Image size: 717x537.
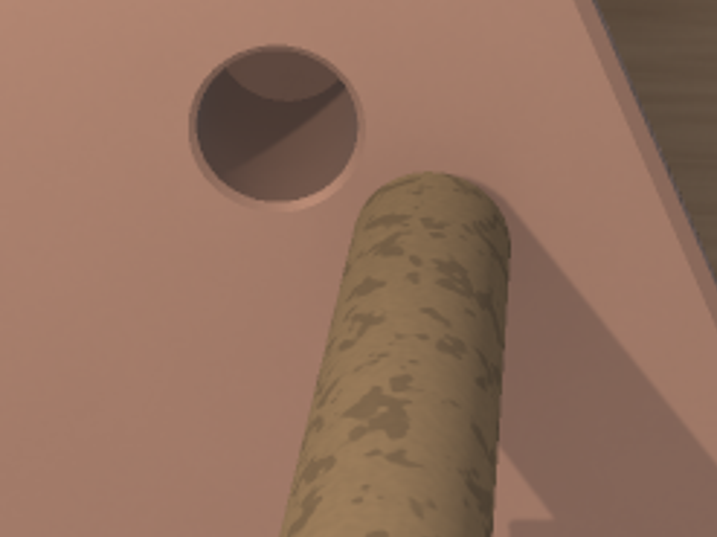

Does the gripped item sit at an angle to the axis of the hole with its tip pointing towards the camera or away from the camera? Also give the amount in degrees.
Towards, 1°

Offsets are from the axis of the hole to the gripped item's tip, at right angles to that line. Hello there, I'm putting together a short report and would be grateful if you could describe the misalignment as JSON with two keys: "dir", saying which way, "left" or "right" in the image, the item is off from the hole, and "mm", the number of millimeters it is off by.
{"dir": "right", "mm": 13.1}

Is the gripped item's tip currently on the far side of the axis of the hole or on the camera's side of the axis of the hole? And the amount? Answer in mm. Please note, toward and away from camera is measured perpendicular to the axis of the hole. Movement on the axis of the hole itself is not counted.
Far side, 9.5 mm

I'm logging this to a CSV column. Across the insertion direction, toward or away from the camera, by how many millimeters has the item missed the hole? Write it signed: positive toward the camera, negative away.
-9.5

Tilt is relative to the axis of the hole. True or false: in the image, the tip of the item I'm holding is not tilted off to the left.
True
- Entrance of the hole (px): x=276, y=129
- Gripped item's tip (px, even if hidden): x=432, y=241
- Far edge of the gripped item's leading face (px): x=431, y=304
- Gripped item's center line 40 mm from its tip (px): x=392, y=500
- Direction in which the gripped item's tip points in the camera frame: [0.10, -0.26, 0.96]
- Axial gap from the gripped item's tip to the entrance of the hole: 1.7 mm
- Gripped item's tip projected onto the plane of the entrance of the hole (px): x=431, y=233
